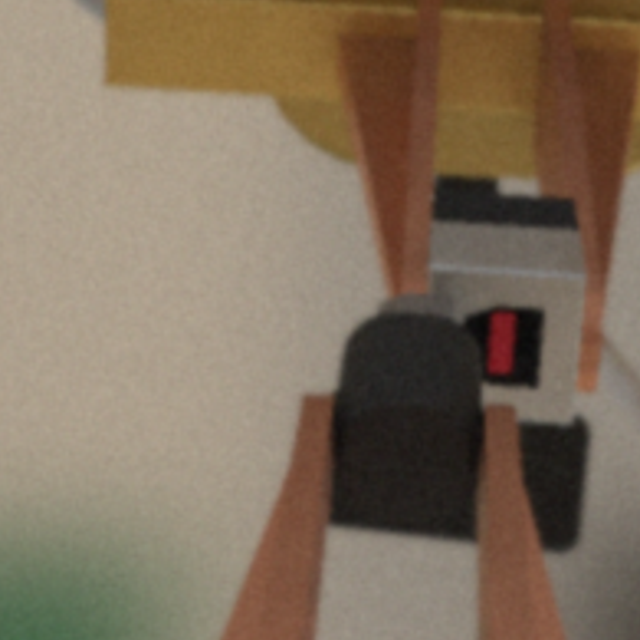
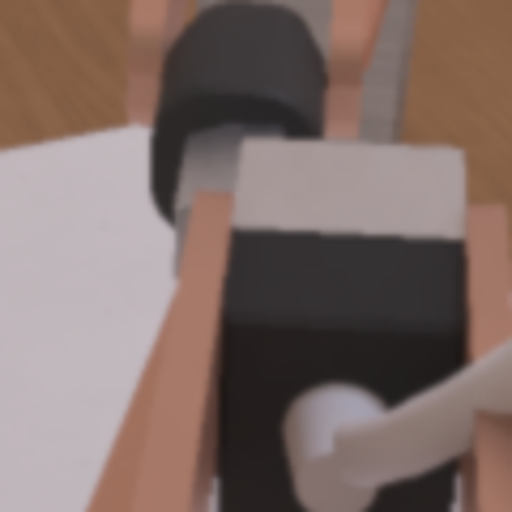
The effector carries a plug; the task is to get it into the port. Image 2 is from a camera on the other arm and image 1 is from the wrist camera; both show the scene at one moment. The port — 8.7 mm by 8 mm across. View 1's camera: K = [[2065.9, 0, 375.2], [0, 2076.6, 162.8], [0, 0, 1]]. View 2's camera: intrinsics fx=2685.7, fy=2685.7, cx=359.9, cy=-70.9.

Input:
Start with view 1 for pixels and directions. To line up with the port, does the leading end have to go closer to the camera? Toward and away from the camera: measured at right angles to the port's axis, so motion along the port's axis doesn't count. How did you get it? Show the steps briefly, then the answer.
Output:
Leading end at (414, 329), port at (502, 346)
Gap along the axis ≈ 0.1 mm
Pushed straight in, it lands at (414, 328)
Its miss has a component of 16.6 px closer to the camera
Scale that way ≈ 9.27 px/mm
Offset = 16.6 / 9.27 = 1.8 mm
Answer: No
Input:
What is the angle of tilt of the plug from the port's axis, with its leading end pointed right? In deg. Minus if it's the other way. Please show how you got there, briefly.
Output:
Leading end at (414, 329)
30 mm back along its center line: (405, 463)
If it were straight, that would be at (405, 463)
The difference has a component of 0.0 px left
At about 11.57 px/mm, that's 0.0 / 11.57 = 0.0 mm
Its back end leans asin(0.0 / 30) = 0° that way
Answer: 0
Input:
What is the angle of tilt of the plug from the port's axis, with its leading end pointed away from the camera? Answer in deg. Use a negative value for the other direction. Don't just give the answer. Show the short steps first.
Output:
If it were straight, the plug would be seen about 23° from end-on
It's seen about 23° from end-on
Its back end leans 23 - 23 = 0°
Answer: 0
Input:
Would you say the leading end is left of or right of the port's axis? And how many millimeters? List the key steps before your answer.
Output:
Leading end at (414, 329), port at (502, 346)
Gap along the axis ≈ 0.1 mm
Pushed straight in, it lands at (414, 328)
Its miss has a component of 88.0 px left
Scale that way ≈ 9.98 px/mm
Offset = 88.0 / 9.98 = 8.8 mm
Answer: Left, 8.8 mm
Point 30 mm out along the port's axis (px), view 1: (507, 483)
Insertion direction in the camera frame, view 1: [0.04, -0.31, 0.95]
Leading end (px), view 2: (224, 249)
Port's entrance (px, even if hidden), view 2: (348, 240)
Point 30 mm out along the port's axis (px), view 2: (357, 56)
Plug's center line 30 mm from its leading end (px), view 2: (249, 64)
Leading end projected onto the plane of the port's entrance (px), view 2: (224, 250)
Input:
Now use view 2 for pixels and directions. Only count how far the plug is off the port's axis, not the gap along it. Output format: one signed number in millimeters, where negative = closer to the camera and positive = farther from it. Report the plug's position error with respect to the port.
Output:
1.7
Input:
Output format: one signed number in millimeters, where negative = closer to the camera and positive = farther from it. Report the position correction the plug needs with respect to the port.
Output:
-1.7
